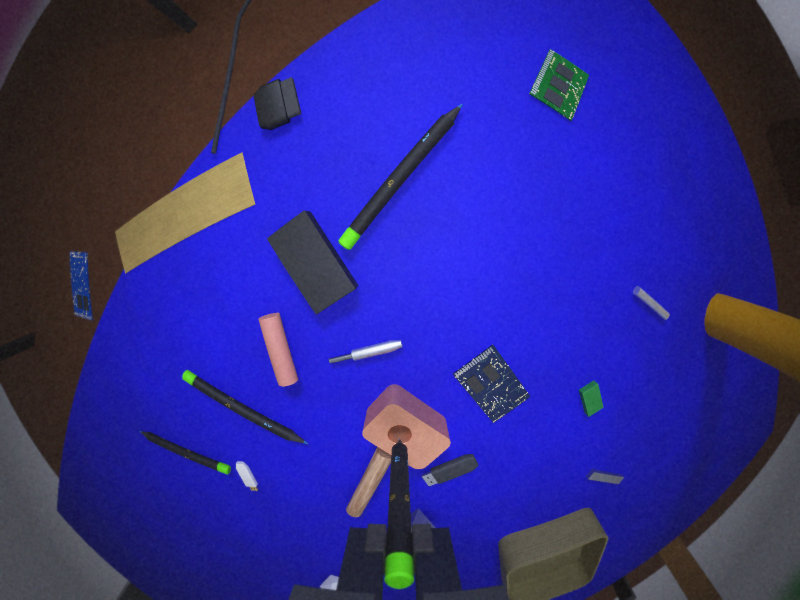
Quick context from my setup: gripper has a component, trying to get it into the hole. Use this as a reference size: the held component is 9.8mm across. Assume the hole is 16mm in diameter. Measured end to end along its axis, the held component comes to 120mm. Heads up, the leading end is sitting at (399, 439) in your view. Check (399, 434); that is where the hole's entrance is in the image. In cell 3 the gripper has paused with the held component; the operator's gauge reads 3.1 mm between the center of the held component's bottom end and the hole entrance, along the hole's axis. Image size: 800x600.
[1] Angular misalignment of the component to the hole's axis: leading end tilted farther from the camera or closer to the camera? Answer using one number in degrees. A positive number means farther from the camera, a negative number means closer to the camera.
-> 13
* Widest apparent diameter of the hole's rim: 24 px
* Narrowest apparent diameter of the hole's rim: 18 px
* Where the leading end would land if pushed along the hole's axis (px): (399, 436)
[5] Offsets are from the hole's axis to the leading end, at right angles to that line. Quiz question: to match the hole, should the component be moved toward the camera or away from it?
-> Toward it
